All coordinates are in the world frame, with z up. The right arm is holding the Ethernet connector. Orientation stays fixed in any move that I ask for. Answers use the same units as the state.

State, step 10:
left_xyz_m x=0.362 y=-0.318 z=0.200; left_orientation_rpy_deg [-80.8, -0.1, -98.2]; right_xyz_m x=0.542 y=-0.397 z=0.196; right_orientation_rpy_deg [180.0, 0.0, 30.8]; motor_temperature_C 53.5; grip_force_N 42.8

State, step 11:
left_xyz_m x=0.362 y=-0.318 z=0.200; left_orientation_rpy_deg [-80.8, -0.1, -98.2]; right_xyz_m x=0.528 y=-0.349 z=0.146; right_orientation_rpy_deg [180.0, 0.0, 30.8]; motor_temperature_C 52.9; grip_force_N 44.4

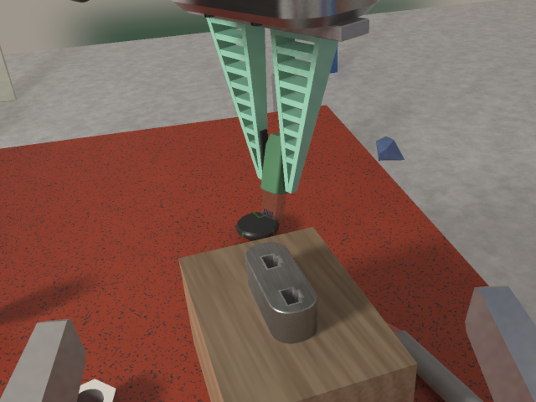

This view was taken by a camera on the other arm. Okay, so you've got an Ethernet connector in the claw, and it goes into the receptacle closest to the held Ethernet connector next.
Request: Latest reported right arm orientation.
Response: [180.0, 0.0, 30.8]
